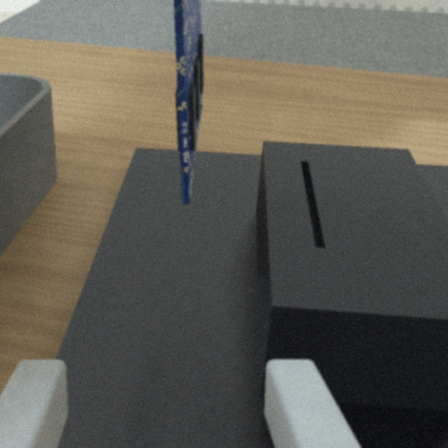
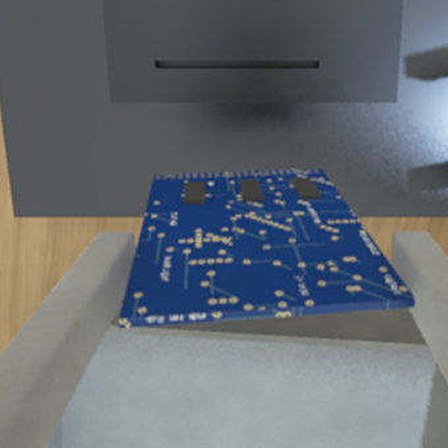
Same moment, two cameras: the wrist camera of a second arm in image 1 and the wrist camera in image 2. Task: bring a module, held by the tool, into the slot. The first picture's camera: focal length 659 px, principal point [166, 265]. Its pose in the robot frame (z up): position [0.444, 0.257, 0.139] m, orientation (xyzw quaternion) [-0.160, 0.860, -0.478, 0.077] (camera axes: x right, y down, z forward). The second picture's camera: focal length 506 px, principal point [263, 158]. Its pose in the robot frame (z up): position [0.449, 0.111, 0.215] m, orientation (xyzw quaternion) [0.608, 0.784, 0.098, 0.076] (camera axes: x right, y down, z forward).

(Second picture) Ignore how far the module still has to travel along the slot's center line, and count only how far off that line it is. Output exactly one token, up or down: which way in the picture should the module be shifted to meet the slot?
up
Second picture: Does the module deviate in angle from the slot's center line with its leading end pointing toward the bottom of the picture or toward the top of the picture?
up
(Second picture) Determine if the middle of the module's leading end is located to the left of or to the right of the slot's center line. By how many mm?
0.9 mm right
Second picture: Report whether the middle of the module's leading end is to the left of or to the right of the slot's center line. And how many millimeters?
0.9 mm right
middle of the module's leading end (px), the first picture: [193, 150]
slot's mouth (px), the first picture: [311, 199]
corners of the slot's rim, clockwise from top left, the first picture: [300, 161], [308, 161], [325, 248], [315, 247]
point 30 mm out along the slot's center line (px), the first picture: [329, 78]
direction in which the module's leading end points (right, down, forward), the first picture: [0.05, 0.78, 0.63]
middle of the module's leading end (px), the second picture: [239, 173]
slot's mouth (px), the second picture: [236, 64]
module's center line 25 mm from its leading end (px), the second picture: [247, 208]
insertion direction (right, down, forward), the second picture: [0.00, -0.25, 0.97]
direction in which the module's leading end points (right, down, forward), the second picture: [-0.12, -0.30, 0.95]
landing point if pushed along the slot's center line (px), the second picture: [241, 163]
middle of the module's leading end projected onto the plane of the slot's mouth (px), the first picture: [191, 193]
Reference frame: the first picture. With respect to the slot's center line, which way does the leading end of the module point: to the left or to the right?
right
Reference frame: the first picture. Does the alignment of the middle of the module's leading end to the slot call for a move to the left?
no
